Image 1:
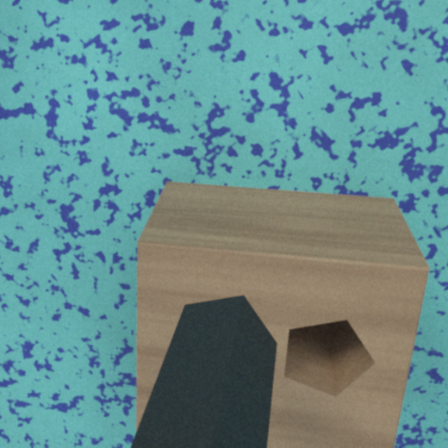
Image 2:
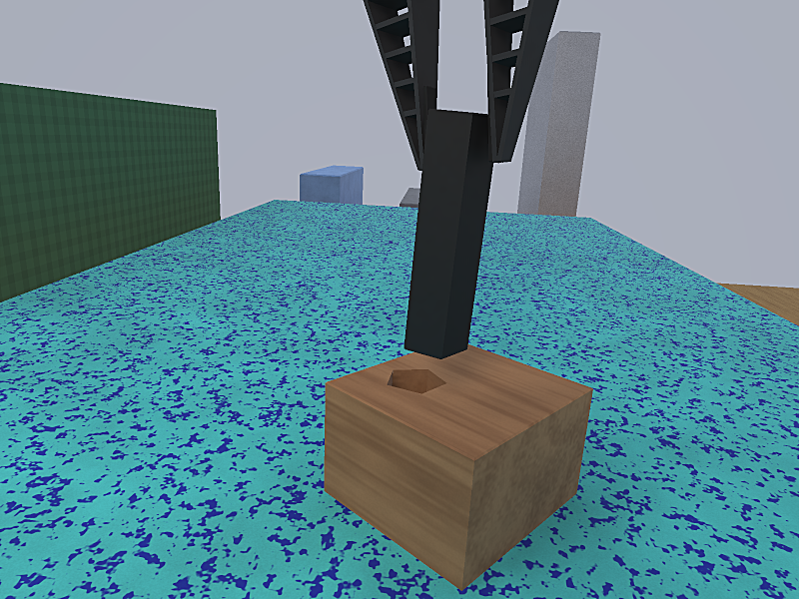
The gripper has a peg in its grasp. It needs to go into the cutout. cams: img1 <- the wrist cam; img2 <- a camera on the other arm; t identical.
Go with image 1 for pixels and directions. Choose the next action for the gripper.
Tilt the peg's tail end 3 degrees right, pivoting on its tip. Move the peg 26.1 mm right and 26.6 mm away from the camera. Then guide it straight in.
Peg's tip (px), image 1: (225, 335)
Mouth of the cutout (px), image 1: (325, 357)
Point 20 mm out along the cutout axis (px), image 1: (331, 401)
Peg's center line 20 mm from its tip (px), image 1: (212, 386)
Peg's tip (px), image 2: (433, 345)
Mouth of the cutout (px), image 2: (415, 379)
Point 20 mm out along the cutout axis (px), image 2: (417, 337)
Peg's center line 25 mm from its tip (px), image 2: (441, 280)
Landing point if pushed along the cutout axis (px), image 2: (428, 420)
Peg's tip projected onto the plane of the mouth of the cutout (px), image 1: (232, 276)
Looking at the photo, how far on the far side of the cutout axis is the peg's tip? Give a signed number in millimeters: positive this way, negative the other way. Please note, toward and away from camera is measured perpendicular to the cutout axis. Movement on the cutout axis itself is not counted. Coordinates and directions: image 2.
-36.7
